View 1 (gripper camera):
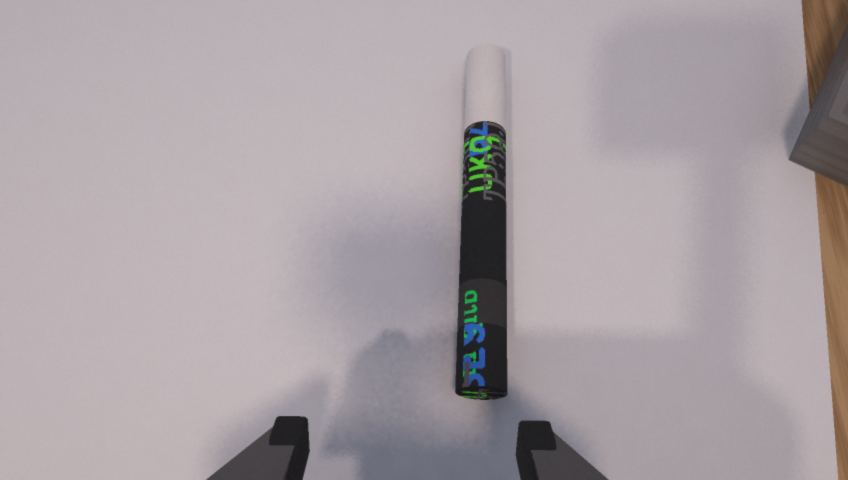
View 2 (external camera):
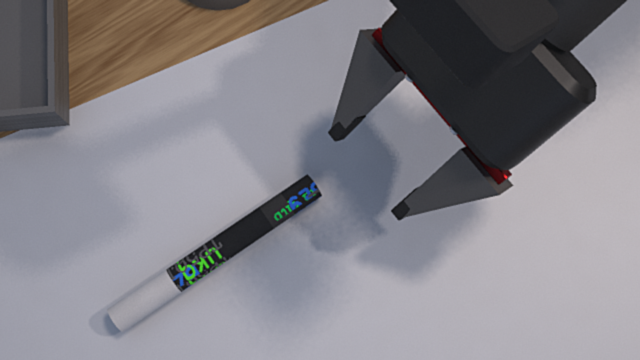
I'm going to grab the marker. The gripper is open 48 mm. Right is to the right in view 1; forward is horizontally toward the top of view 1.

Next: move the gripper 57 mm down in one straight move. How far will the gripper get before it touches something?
About 46 mm

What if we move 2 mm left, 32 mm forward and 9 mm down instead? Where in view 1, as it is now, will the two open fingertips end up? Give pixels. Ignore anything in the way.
[319, 318] and [497, 322]

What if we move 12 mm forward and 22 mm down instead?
[324, 406] and [501, 410]

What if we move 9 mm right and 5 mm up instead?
[346, 430] and [560, 434]

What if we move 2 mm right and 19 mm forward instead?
[322, 354] and [518, 358]
